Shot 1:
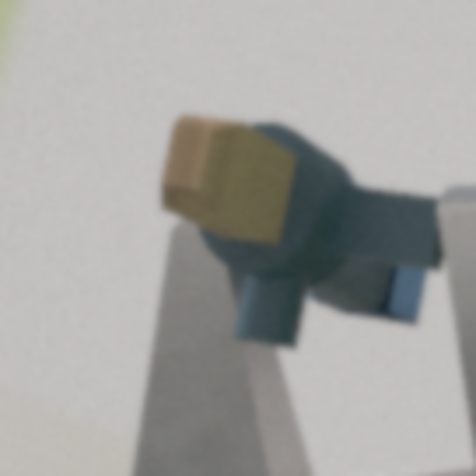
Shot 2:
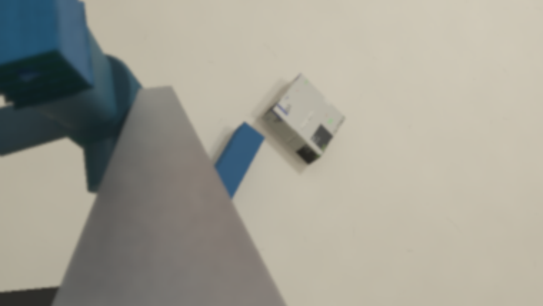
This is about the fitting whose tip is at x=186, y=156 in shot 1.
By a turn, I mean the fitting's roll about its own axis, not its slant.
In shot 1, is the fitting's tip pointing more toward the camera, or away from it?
toward
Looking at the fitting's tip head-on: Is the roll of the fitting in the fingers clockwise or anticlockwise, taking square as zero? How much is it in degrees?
clockwise, 10.9°
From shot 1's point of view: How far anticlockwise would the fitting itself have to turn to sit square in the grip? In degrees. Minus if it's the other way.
10.9
